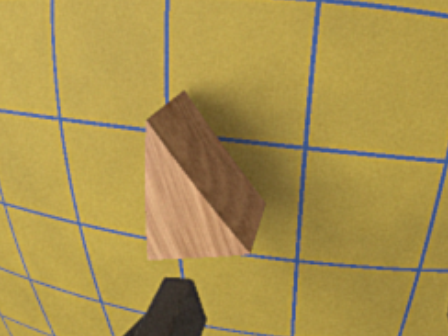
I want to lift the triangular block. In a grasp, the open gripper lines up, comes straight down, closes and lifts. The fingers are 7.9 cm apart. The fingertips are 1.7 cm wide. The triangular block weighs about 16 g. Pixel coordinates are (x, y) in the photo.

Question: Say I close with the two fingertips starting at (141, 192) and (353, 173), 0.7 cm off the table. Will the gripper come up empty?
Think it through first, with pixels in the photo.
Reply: Way in: clear.
The fingers overlap it by 2.3 cm from their tips.
Width at the pads: 3.4 cm
Once gripped, the pads press on it head-on.
Weight: about 16 g
Center of mass: (194, 192), 0.3 cm horizontally from the middle of where it's gripped
The pads can hold that.
Answer: No.
